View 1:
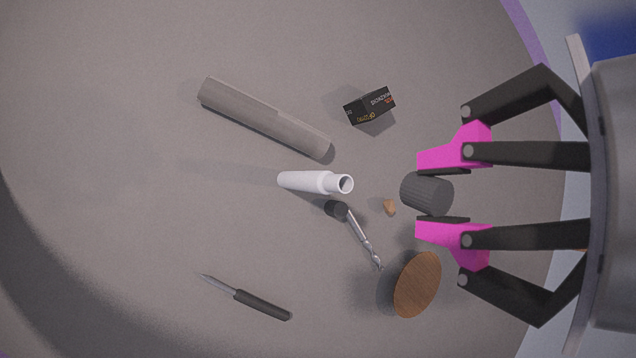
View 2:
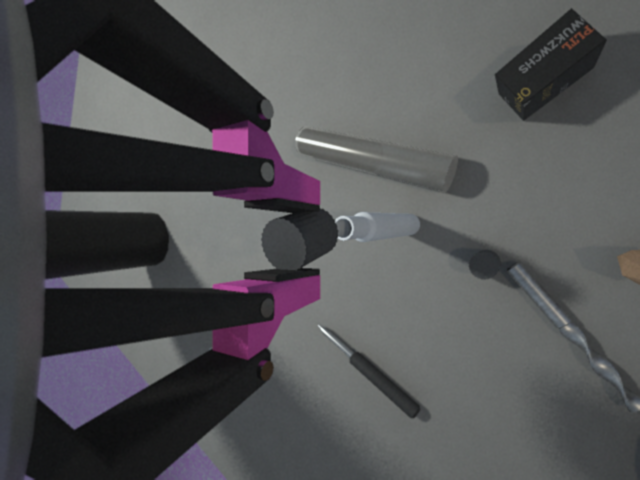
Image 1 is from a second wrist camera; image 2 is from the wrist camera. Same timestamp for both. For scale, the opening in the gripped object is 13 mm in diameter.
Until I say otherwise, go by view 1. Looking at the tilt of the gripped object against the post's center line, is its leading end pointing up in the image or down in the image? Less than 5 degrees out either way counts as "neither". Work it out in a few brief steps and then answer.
Leading end at (411, 188)
10 mm back along its center line: (426, 193)
If it were straight, that would be at (427, 189)
The difference has a component of 4.4 px down in the image
At about 2.19 px/mm, that's 4.4 / 2.19 = 2.0 mm
Its tail end leans asin(2.0 / 10) = 12° that way, so its leading end points up in the image
So: Up
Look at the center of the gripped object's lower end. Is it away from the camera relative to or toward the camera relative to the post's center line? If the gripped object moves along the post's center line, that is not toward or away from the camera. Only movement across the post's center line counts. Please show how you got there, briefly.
View 1: leading end at (411, 188), post at (345, 184)
View 2: leading end at (317, 230), post at (343, 228)
Let g be the gap along the axis, d the offset away from view 1's camera, and s the offset downward in view 1
s ≈ -0.2 mm
In view 1 it looks 32.5 mm out along the axis: 0.55 g + 0.84 d = 32.5
In view 2 it looks 9.2 mm out along the axis: 0.48 g - 0.88 d + 0.04 s = 9.2
Solving: g = 41.0 mm, d = 11.9 mm
So: Away
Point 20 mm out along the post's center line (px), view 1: (366, 185)
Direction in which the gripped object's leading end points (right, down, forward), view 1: [-0.42, -0.22, 0.88]
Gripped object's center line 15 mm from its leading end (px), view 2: (292, 241)
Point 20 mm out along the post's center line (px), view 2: (320, 229)
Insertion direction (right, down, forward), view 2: [0.54, -0.06, 0.84]
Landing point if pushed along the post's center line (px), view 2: (365, 227)
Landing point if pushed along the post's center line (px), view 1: (362, 184)
